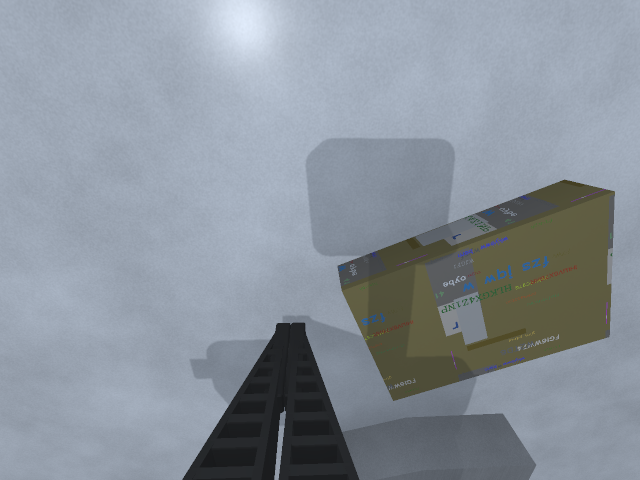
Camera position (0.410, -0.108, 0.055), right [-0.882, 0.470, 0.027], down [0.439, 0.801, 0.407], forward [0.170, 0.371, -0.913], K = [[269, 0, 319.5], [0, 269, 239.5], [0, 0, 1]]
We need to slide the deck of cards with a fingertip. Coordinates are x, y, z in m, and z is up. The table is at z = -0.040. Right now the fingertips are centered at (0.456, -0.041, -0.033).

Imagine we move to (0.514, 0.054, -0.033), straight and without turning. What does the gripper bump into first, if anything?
Nothing

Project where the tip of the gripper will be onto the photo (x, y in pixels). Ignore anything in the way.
(287, 476)

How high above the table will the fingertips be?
0.007 m
